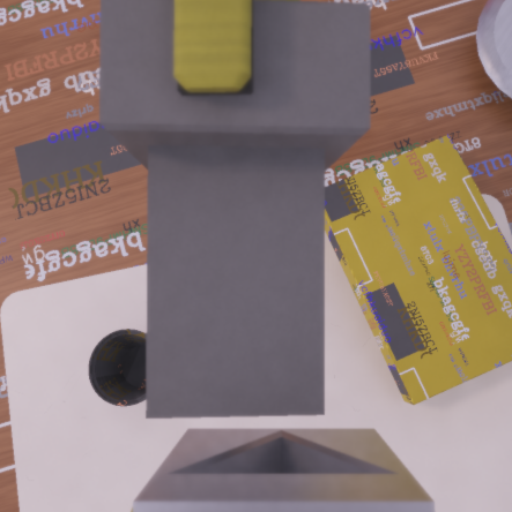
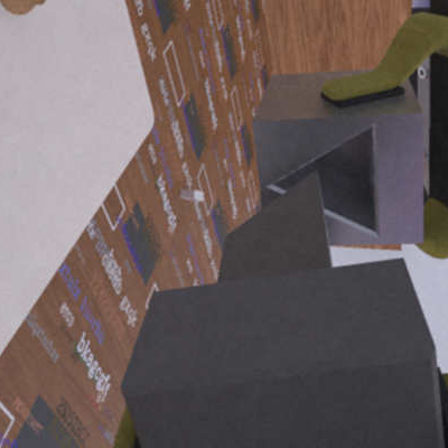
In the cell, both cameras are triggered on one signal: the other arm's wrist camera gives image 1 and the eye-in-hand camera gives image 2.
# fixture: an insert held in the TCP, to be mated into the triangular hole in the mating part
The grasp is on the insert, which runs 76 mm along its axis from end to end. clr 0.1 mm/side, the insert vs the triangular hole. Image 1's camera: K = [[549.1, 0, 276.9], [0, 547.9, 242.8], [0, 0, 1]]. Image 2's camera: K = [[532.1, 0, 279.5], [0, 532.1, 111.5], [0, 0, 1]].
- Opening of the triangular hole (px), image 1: (282, 456)
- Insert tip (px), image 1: (236, 403)
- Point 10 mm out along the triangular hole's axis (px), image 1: (282, 400)
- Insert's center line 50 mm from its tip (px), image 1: (237, 167)
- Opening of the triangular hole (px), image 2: (339, 184)
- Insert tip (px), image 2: (292, 226)
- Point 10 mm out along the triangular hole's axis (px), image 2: (340, 201)
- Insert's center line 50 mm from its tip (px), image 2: (296, 358)
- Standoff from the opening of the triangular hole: 0.0071 m
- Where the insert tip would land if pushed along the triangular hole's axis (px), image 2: (294, 213)
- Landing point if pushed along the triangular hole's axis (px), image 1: (236, 438)
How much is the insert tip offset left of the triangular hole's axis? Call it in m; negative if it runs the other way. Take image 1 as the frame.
+0.0090
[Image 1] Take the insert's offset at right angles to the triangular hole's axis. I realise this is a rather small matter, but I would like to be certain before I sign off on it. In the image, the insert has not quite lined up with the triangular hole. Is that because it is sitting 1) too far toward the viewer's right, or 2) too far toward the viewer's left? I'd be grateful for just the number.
2
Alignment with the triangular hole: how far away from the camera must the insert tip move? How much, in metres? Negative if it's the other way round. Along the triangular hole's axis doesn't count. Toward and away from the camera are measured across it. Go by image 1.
-0.0147
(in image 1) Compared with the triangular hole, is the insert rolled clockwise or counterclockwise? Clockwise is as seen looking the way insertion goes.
Counterclockwise
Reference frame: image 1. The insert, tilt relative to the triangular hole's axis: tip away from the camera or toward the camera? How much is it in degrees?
Away, 5.5°
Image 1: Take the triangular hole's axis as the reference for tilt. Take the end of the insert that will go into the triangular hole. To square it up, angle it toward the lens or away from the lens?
Toward the lens
